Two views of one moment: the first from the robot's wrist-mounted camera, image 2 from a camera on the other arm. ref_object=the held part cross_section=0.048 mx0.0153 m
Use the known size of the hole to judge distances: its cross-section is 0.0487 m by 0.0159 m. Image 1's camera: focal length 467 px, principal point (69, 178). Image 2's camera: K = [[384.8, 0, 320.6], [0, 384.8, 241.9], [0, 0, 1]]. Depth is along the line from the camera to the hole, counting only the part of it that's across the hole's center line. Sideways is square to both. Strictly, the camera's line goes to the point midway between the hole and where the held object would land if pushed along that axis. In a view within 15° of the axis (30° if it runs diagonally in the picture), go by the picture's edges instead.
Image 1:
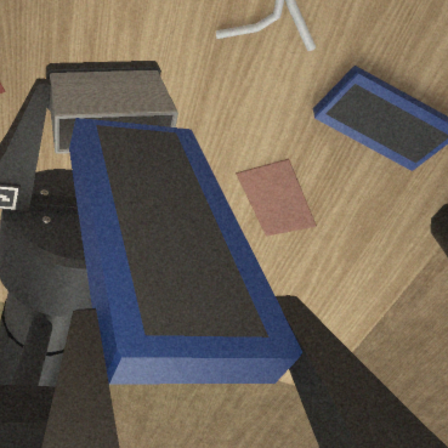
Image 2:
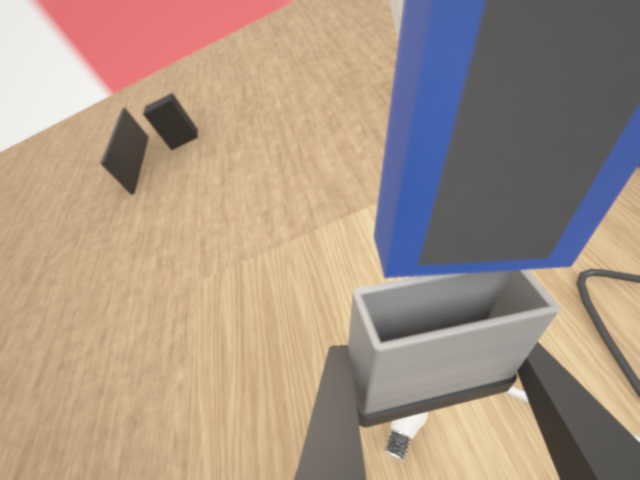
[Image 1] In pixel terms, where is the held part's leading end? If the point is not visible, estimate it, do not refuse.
(129, 137)

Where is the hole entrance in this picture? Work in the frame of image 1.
(115, 133)

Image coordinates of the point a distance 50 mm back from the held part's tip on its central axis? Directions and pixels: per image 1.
(157, 225)

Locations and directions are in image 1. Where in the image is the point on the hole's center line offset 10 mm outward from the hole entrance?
(119, 147)

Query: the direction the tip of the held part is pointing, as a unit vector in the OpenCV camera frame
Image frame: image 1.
[-0.09, -0.65, 0.76]

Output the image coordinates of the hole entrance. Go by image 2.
(454, 298)

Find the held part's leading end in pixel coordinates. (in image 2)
(467, 254)

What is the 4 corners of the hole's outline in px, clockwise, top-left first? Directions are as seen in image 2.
(361, 292), (516, 262), (551, 304), (380, 341)

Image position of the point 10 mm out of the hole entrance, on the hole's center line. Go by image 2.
(464, 273)

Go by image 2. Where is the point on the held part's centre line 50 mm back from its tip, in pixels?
(541, 55)

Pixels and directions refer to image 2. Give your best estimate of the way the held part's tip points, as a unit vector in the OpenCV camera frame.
[0.00, 0.73, 0.69]

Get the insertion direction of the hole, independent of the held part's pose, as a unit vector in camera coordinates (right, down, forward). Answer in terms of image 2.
[0.00, 0.73, 0.69]

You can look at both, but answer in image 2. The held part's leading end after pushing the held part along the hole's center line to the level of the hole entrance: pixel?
(457, 281)

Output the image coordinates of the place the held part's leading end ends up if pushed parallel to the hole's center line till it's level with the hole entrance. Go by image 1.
(124, 122)

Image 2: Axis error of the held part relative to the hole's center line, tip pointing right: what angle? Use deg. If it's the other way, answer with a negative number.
0

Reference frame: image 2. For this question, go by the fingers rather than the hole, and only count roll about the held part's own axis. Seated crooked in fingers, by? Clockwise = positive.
+9°

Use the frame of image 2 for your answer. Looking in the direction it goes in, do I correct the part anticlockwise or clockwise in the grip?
anticlockwise

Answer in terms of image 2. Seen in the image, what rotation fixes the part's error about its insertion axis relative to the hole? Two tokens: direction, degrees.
anticlockwise 9

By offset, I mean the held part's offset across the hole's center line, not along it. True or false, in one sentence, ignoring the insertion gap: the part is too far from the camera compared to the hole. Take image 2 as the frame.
True, it is too far from the camera.
